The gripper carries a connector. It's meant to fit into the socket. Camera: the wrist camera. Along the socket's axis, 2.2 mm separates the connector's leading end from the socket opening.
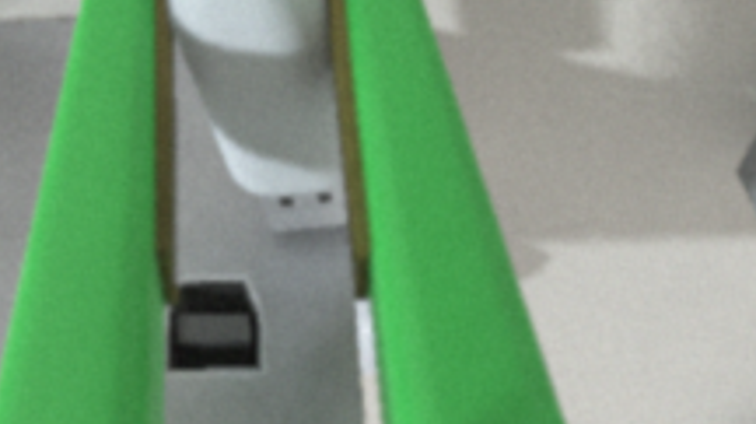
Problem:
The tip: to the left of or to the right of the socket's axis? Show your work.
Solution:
Tip at (312, 190), socket at (213, 324)
Gap along the axis ≈ 2.2 mm
Pushed straight in, it lands at (313, 200)
Its miss has a component of 113.9 px to the right
Scale that way ≈ 10.76 px/mm
Offset = 113.9 / 10.76 = 10.6 mm
So: right
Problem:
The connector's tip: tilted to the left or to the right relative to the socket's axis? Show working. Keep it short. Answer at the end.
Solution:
Tip at (312, 190)
30 mm back along its center line: (253, 13)
If it were straight, that would be at (302, 22)
The difference has a component of 47.1 px to the left
At about 12.44 px/mm, that's 47.1 / 12.44 = 3.8 mm
Its back end leans asin(3.8 / 30) = 7° that way, so its tip points to the right
So: right
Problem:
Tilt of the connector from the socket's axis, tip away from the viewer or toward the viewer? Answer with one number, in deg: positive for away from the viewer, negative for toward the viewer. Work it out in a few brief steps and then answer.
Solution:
If it were straight, the connector would be seen about 24° from end-on
It's seen about 28° from end-on
Its back end leans 28 - 24 = 4° away from the viewer, so its tip points toward the viewer
So: -4
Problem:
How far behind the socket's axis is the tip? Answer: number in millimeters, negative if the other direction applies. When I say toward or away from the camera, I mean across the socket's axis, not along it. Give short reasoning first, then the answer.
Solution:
Tip at (312, 190), socket at (213, 324)
Gap along the axis ≈ 2.2 mm
Pushed straight in, it lands at (313, 200)
Its miss has a component of 112.6 px away from the viewer
Scale that way ≈ 11.0 px/mm
Offset = 112.6 / 11.0 = 10.2 mm
So: 10.2
